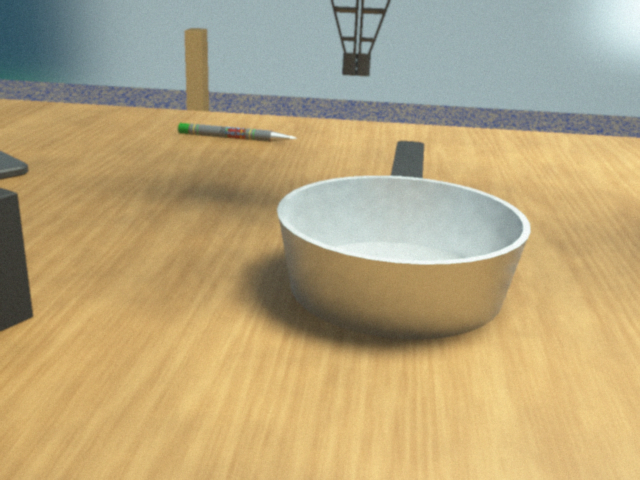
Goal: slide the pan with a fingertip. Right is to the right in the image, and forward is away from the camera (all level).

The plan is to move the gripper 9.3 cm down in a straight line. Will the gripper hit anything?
No
